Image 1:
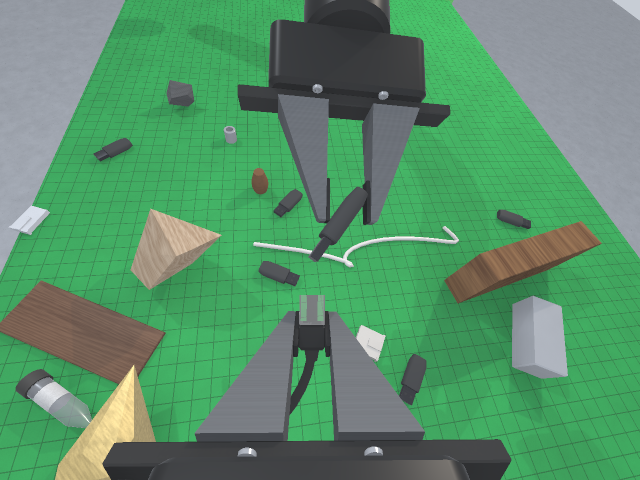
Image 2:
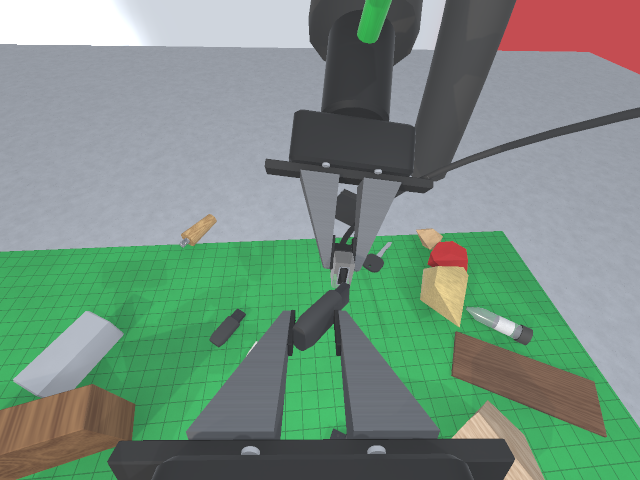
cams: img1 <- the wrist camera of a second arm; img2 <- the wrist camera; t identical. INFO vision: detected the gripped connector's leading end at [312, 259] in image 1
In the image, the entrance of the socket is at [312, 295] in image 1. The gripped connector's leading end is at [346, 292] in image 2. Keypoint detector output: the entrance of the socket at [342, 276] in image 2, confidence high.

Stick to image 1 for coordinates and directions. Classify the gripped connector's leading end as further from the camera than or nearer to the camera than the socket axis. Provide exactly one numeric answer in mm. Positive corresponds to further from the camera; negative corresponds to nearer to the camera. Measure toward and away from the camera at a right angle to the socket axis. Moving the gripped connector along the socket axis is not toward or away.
-2

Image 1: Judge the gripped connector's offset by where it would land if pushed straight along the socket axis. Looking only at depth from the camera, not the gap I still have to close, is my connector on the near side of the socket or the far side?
It's on the near side.

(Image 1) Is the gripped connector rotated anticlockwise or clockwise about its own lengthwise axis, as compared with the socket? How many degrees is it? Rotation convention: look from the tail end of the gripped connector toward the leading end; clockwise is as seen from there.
8° anticlockwise

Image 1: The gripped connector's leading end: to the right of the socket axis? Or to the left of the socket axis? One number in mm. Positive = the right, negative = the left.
0

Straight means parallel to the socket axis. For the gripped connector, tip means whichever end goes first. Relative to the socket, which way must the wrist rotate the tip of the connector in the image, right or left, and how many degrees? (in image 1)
Right, 35 degrees

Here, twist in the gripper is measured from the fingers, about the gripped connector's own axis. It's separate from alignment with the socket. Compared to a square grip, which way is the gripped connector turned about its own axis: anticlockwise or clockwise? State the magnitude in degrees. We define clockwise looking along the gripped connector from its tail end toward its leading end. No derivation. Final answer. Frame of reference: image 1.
0°
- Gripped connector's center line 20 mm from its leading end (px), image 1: [335, 227]
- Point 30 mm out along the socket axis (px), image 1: [312, 234]
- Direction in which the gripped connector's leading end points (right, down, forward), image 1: [-0.58, 0.80, -0.17]
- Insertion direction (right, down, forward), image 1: [0.00, 0.98, -0.19]
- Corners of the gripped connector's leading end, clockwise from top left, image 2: [343, 281], [350, 284], [348, 302], [341, 299]
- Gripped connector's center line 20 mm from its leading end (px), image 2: [326, 311]
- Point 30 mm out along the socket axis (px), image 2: [347, 312]
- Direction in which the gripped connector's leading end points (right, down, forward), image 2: [0.56, -0.35, 0.75]
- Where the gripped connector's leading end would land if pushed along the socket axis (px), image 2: [343, 273]
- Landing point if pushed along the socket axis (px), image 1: [312, 295]

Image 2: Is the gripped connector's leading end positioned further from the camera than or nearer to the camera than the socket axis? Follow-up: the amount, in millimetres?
2 mm nearer

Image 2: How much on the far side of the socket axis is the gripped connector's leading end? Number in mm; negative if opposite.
-2
